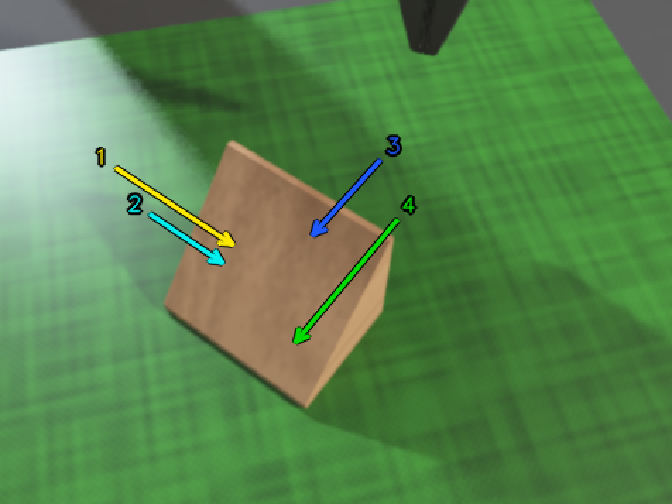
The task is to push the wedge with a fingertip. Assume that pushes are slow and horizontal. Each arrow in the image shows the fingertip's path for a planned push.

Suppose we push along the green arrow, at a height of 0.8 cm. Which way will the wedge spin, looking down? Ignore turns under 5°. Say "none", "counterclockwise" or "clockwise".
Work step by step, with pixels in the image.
The push goes from [396, 220] to [296, 341].
In the image, it goes mostly down.
The center of mass is at [282, 273]. Projected to the push's height, it's at [283, 284].
The push's line passes right of the center of mass.
Pushing down, right of the center of mass, turns it clockwise.
Answer: clockwise
